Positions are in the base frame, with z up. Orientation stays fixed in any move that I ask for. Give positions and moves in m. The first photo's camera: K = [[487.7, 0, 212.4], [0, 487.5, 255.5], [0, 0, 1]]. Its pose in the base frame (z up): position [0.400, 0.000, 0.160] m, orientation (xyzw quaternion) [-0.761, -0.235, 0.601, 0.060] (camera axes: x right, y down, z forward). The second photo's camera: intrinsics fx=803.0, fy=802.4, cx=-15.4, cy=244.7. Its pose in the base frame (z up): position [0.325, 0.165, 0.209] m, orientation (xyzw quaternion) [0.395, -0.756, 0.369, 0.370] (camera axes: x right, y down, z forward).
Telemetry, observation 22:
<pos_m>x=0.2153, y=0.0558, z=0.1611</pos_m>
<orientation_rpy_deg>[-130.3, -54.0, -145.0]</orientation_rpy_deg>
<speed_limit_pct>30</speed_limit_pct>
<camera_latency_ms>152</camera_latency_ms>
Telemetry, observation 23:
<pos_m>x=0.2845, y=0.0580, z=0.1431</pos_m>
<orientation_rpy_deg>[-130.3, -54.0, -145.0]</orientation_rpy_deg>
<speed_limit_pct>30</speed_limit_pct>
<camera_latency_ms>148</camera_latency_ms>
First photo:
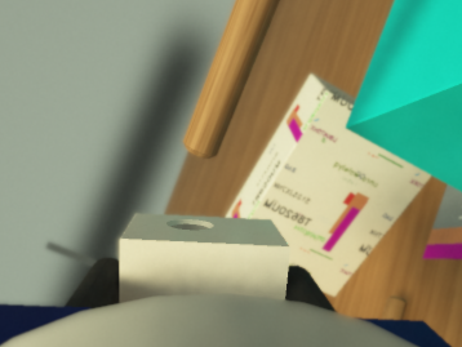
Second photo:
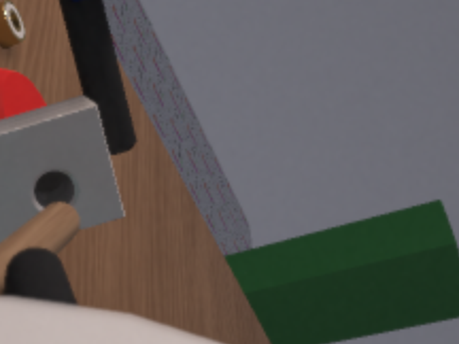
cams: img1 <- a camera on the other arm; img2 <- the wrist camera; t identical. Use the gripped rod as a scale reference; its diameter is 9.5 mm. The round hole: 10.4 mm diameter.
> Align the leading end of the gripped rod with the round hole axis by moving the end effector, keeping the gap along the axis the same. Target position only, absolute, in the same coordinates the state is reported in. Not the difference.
x=0.2870, y=0.0574, z=0.1446
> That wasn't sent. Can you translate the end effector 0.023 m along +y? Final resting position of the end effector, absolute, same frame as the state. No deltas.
x=0.2845, y=0.0810, z=0.1431
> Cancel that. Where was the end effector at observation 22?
x=0.2153, y=0.0558, z=0.1611
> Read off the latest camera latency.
148 ms
